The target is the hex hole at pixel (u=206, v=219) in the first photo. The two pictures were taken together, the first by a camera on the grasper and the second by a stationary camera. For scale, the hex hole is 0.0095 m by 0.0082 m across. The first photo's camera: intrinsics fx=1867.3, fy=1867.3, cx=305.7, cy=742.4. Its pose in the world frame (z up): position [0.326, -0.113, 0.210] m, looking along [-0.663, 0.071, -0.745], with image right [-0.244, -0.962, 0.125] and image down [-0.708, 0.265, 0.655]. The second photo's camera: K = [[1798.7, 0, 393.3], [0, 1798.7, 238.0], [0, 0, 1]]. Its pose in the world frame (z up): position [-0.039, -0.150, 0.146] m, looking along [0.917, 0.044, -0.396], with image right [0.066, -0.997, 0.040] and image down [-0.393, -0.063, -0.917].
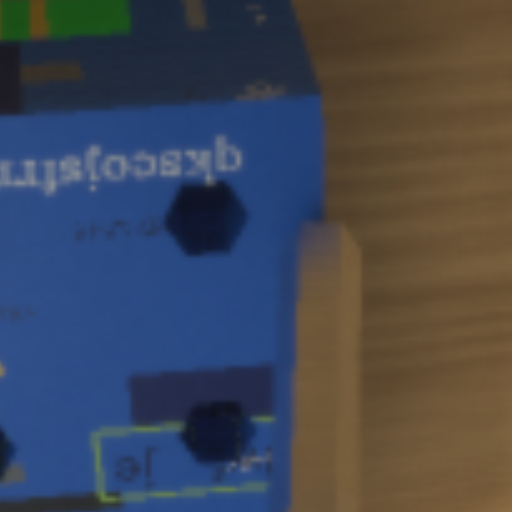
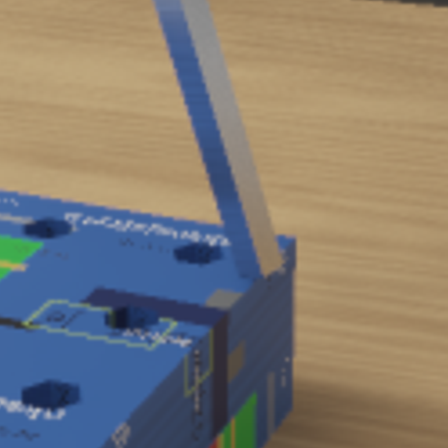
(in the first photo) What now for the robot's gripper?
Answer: Swing the gripped driver bit's back end 11° right and 15° closer to the camera, pivoting on its tip. Move the gripped driver bit 11.3 mm left and 5.6 mm closer to the camera. Then push it straight in.

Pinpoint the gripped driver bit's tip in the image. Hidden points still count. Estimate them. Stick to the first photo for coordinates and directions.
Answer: (320, 245)

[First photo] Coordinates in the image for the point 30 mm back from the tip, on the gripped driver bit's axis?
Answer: (314, 458)

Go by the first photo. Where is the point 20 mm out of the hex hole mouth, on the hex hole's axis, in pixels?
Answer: (223, 308)

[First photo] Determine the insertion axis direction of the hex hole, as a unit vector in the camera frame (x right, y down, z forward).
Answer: [-0.13, -0.65, 0.75]

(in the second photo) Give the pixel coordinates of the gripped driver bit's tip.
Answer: (259, 265)

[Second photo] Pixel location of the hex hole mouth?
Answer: (198, 253)

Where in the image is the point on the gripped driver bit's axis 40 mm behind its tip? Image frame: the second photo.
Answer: (198, 59)

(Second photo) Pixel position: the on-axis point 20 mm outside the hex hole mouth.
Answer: (198, 141)

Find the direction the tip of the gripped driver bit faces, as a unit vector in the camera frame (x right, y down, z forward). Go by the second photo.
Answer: [0.19, 0.78, 0.59]

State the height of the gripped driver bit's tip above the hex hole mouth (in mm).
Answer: 1.4 mm

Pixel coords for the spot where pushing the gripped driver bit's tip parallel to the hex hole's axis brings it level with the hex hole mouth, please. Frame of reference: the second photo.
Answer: (259, 272)

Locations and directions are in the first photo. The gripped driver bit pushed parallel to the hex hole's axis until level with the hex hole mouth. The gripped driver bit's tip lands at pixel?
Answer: (319, 239)

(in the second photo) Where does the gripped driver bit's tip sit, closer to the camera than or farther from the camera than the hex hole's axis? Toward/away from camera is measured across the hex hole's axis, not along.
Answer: closer

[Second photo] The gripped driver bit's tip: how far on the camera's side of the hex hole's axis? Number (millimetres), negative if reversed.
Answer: 7.6
